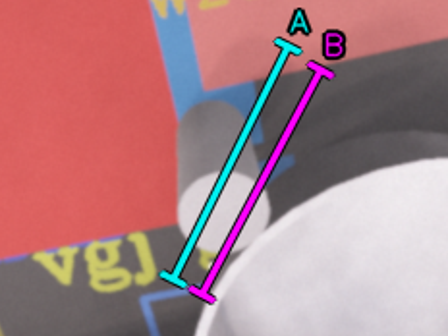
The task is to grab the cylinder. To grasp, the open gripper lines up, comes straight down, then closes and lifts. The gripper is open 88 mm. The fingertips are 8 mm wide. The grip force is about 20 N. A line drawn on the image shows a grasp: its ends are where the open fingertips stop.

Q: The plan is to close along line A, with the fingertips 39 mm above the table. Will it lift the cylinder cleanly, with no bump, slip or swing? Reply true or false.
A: true
